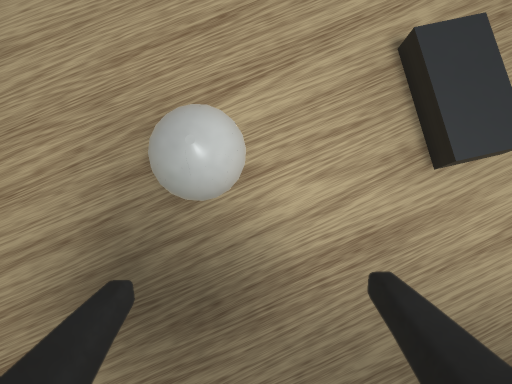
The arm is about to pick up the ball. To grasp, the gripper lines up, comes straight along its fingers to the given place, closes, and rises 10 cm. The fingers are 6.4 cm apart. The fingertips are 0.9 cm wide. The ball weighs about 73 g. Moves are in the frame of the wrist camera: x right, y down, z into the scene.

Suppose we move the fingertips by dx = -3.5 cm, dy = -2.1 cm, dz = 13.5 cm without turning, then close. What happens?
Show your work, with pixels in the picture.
Open fingertips: [151, 200] and [249, 197]
Their height above the table: 2.3 cm
Way in: clear.
The fingers overlap it by 1.2 cm from their tips.
They only catch its edge, so the first finger pushes it aside.
Answer: A finger catches its edge, and pushes it aside.

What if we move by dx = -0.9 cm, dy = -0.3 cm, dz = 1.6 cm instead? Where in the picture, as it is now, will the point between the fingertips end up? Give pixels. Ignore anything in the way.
[224, 263]

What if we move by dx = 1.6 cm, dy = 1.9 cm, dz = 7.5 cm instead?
[285, 284]

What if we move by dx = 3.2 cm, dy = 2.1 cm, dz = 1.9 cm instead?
[348, 334]
